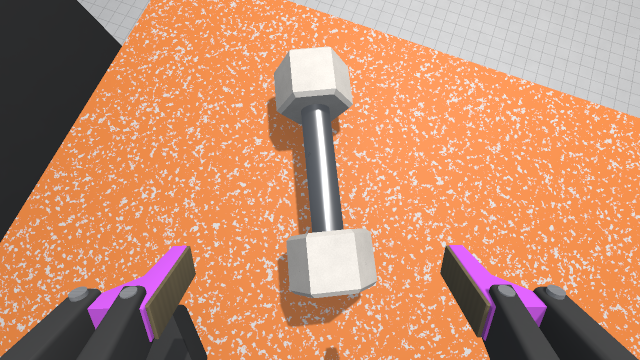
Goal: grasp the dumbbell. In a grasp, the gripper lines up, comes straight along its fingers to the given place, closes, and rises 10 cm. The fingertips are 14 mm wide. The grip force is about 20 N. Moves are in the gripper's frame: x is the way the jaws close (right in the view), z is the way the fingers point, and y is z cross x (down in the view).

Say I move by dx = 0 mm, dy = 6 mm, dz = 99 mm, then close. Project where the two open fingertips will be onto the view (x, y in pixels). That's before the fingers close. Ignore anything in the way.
(249, 179) and (387, 179)

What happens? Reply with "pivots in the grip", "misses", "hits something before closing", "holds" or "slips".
misses

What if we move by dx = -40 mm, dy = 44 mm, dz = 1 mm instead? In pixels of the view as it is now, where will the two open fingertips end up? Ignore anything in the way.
(123, 336) and (339, 335)

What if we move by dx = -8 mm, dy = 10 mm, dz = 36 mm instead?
(208, 231) and (396, 231)

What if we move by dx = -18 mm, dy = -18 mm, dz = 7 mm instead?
(147, 212) and (398, 212)

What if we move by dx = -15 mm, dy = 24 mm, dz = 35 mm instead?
(198, 254) and (381, 253)
